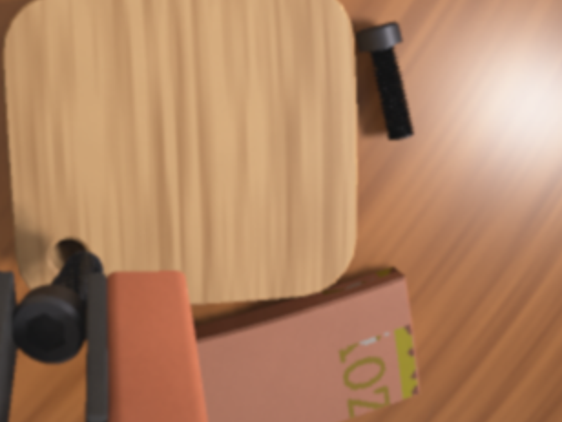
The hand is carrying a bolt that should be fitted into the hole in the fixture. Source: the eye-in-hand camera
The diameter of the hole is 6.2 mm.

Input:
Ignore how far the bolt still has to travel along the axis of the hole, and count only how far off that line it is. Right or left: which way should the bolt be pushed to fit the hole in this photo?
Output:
It should be pushed to the left.

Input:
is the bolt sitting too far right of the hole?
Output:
yes

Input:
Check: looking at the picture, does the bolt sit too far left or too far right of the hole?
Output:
Too far right

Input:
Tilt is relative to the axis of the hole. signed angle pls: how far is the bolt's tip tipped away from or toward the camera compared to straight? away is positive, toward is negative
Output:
-4°

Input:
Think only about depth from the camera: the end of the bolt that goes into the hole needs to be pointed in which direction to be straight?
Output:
Away from the camera

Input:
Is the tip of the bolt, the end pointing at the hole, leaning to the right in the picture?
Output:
Yes

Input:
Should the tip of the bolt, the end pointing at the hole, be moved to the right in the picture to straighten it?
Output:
No

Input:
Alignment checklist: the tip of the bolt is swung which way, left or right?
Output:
right

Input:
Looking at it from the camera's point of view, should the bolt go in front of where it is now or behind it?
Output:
behind
